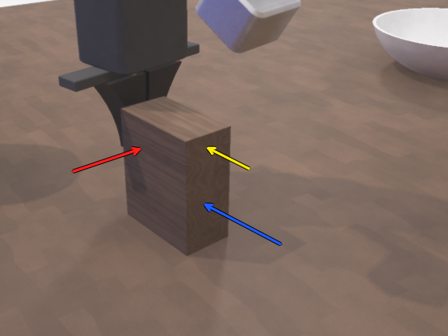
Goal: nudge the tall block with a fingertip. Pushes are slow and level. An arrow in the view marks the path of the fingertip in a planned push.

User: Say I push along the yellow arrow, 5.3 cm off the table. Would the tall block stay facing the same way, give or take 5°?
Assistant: No.
